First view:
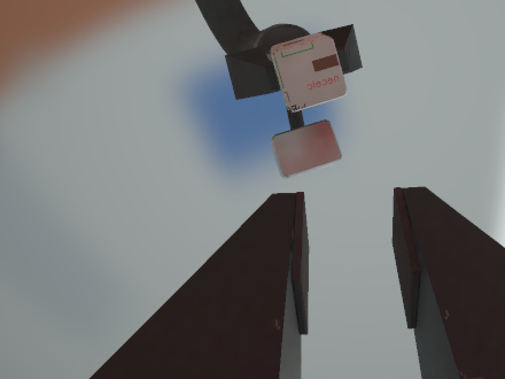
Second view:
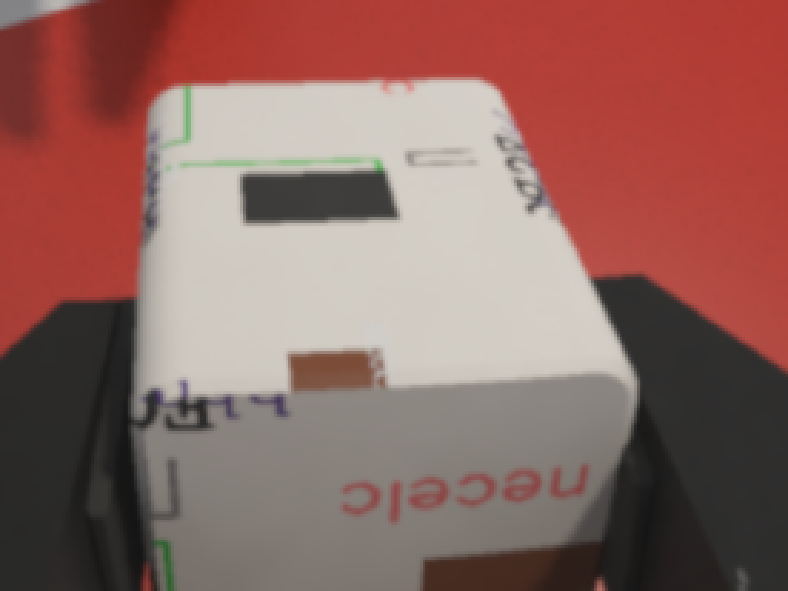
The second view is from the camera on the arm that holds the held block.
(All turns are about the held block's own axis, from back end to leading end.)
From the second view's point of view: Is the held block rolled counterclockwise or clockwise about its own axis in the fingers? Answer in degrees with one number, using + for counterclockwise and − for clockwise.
-3
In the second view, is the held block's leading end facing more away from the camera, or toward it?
away
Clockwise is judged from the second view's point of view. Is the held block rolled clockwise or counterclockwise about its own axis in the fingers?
clockwise
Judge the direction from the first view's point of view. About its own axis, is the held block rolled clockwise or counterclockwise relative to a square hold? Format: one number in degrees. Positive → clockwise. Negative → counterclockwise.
-3
